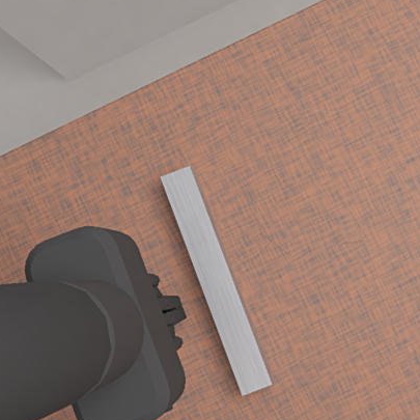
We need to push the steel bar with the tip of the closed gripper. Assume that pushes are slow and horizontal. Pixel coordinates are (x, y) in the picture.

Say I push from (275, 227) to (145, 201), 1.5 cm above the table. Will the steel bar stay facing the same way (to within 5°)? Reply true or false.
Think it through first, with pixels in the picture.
In the picture, it goes mostly left.
The center of mass is at (218, 279).
The push's line passes above the center of mass.
Pushing left, above the center of mass, turns it counterclockwise.
Answer: false
